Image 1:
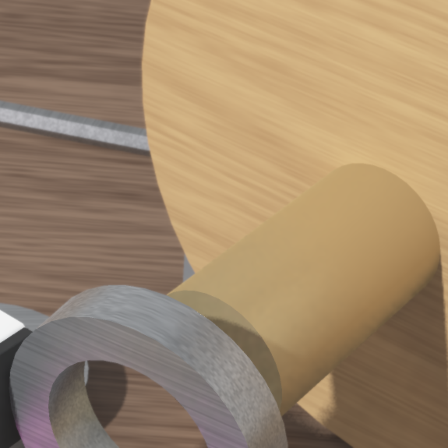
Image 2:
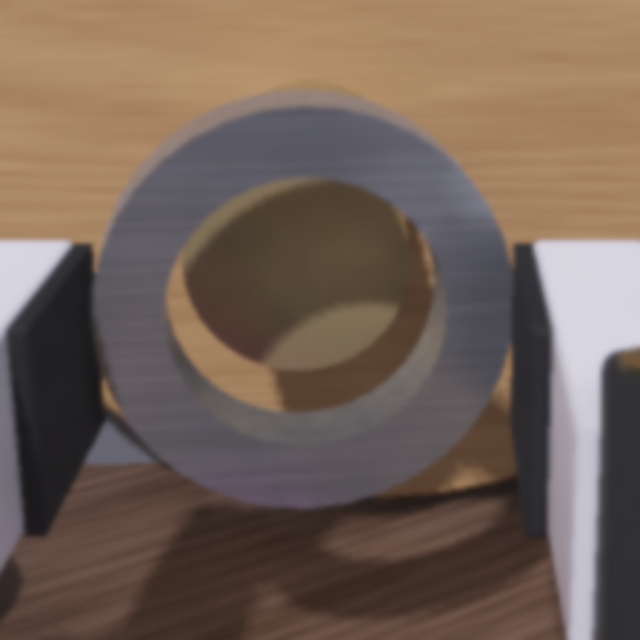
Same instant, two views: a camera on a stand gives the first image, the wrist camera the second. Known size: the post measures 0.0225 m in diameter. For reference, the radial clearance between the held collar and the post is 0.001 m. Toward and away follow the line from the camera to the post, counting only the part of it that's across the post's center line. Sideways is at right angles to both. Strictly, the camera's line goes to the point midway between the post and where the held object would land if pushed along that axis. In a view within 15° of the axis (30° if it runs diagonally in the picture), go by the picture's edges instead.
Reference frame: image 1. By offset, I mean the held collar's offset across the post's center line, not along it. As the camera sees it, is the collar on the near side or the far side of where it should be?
the near side
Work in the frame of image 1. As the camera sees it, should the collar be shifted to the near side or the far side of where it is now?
the far side
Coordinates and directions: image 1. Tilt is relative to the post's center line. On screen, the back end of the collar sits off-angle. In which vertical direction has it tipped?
Down
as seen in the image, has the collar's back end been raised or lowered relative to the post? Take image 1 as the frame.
it's been lowered.
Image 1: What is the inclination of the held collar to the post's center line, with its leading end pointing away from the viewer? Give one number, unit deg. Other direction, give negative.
3
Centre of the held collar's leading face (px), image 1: [163, 407]
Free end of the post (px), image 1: [213, 364]
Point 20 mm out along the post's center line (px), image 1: [117, 443]
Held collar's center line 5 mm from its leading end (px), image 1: [142, 429]
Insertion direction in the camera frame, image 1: [0.57, -0.43, 0.70]
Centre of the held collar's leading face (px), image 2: [301, 288]
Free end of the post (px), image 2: [295, 264]
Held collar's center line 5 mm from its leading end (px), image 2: [305, 305]
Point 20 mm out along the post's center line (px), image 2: [285, 329]
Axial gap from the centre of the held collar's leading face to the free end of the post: 12.2 mm
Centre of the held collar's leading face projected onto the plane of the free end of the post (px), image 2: [306, 251]
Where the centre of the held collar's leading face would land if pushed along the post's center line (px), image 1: [220, 360]
